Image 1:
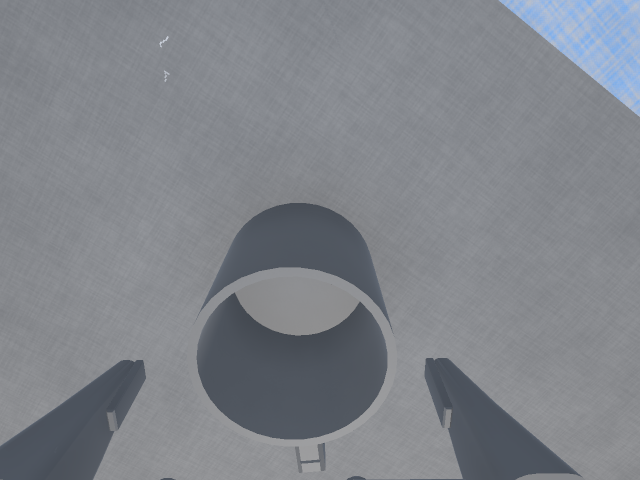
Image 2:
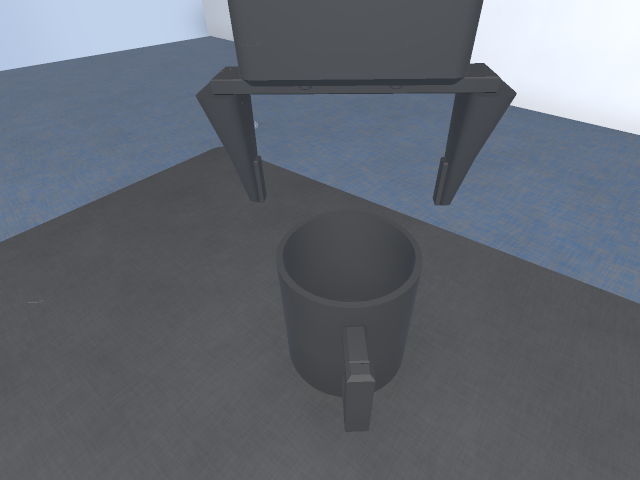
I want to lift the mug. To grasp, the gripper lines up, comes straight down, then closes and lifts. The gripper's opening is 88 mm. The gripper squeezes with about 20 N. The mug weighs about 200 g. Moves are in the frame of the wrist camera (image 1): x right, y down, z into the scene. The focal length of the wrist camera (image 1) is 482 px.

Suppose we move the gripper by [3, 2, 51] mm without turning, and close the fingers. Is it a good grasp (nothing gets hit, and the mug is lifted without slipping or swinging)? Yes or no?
Yes
